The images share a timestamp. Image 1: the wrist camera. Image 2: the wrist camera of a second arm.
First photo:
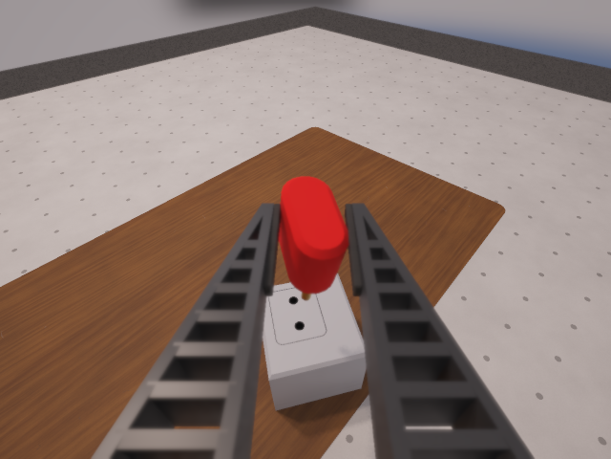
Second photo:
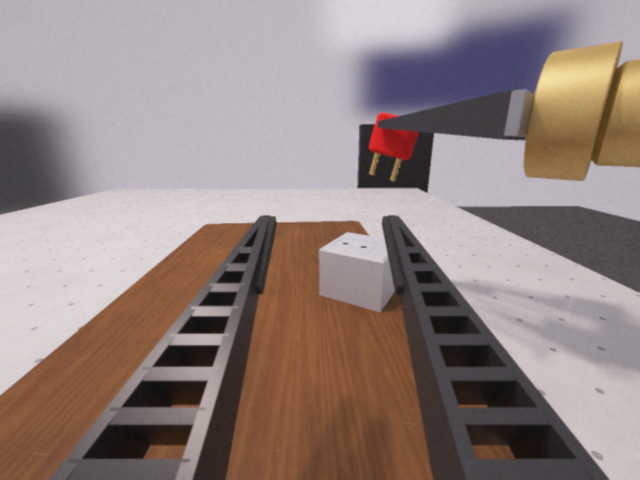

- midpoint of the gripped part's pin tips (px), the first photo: (300, 277)
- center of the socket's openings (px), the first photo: (296, 312)
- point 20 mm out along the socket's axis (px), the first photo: (295, 294)
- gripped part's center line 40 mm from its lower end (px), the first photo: (311, 225)
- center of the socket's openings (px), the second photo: (354, 245)
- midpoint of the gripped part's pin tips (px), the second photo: (381, 177)
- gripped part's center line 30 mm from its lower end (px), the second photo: (392, 141)
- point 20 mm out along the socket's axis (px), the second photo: (355, 225)
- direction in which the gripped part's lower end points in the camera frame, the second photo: [-0.23, 0.92, 0.33]
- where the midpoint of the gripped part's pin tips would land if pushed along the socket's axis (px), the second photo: (377, 249)
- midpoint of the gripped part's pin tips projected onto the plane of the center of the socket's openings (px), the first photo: (303, 347)

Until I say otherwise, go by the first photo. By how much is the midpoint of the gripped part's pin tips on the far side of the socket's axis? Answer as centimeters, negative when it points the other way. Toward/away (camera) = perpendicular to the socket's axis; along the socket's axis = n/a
-2.3

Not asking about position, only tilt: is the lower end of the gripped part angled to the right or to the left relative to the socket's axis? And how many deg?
left, 7°

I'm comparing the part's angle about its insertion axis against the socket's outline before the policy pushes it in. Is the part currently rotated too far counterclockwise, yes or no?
Yes.

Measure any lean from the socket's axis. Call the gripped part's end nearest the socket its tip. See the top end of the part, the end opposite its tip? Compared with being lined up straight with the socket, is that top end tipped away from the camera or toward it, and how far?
Toward the camera, 11 degrees.

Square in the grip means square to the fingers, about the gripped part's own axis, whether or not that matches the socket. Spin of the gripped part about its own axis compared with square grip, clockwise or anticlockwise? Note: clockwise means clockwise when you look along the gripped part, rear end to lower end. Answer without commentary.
anticlockwise

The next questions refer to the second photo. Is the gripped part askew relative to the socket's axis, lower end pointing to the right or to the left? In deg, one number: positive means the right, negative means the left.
-13

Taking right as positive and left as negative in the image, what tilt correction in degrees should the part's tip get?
13°
